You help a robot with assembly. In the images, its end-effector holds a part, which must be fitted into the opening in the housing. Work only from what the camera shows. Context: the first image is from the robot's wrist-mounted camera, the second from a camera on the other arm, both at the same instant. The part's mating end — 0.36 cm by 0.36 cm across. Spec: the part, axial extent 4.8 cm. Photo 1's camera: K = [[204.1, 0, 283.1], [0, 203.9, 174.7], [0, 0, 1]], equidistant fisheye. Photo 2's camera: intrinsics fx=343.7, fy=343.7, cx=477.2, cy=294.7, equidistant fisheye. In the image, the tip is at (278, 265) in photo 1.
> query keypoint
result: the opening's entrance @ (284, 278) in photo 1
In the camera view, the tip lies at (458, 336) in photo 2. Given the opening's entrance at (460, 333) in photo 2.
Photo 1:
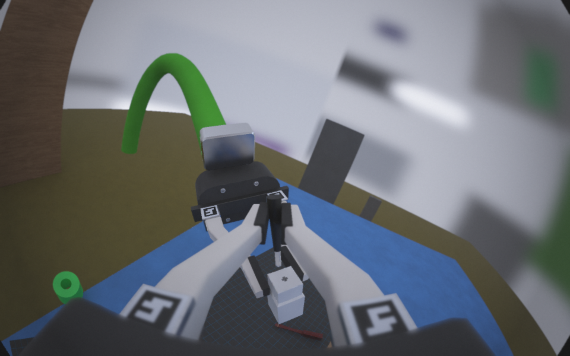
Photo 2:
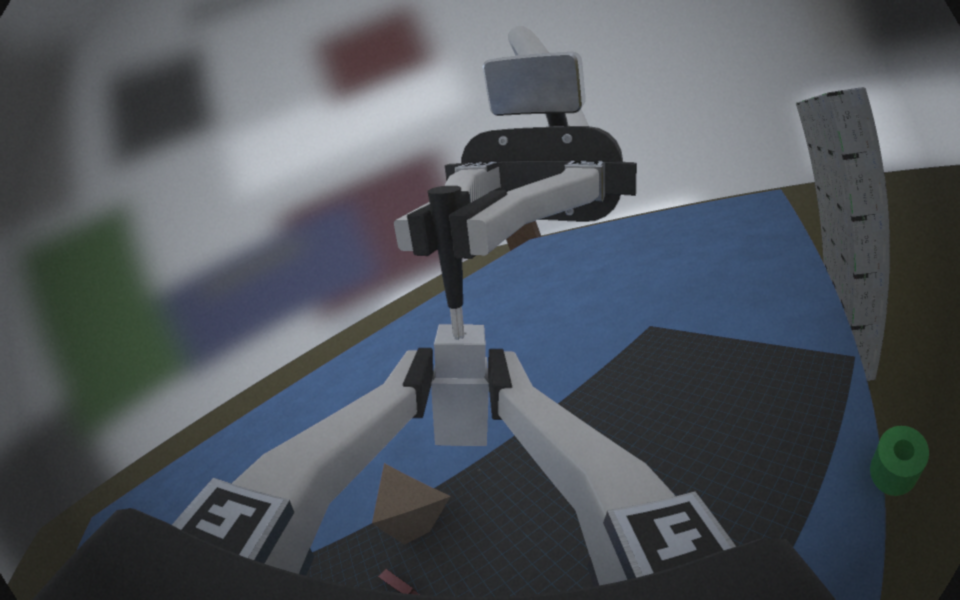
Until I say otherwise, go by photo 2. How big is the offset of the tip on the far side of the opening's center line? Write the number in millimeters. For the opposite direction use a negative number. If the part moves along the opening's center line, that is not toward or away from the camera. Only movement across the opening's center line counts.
-10
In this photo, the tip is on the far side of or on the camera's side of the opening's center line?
camera's side
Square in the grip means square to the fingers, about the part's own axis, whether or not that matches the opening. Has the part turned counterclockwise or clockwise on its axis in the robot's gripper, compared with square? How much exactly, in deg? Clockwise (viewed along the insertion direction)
Can't tell exactly from this view: probably between 23 deg clockwise and 19 deg counterclockwise. A closer look or another angle would help.
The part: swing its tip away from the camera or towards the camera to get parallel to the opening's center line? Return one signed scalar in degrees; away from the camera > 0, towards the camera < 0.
-13
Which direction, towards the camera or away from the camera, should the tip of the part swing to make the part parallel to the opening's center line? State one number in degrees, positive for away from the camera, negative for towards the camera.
-13
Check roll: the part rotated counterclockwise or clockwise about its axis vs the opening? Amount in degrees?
Hard to tell from this view: probably between 43 deg clockwise and 1 deg clockwise. A closer look or another angle would help.
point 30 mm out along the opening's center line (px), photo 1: (284, 247)
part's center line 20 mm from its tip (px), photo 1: (276, 239)
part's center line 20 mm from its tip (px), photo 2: (453, 283)
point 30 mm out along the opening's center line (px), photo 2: (460, 250)
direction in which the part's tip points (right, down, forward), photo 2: [0.05, 0.86, 0.51]
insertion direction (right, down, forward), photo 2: [-0.01, 0.95, 0.30]
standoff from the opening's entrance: 3 mm
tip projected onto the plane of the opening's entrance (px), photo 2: (459, 345)
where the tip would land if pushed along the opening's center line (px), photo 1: (278, 268)
